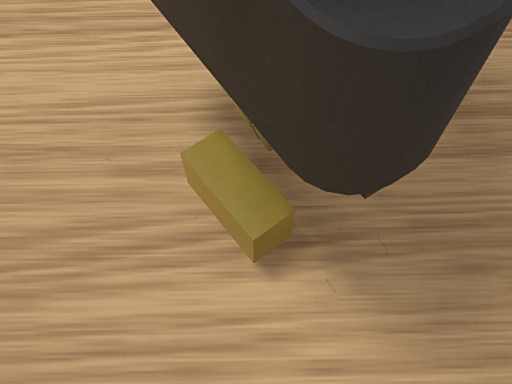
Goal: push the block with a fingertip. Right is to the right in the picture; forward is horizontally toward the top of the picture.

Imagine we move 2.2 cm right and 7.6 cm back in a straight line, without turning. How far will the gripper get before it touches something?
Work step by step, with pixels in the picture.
Path of the gripper's tip: (268, 138) to (326, 297)
Height above the table: 0.7 cm to 0.7 cm
After 2.8 cm, a finger hits the block at (287, 201).
Answer: About 2.8 cm
